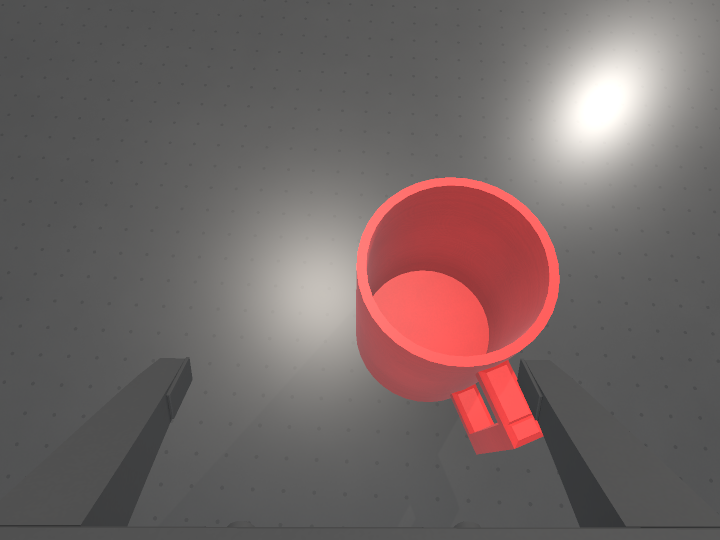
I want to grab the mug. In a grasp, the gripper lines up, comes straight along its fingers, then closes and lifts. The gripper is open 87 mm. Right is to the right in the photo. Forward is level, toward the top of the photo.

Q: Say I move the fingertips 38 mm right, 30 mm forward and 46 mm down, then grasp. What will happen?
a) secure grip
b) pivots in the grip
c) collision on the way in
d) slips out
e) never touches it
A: a
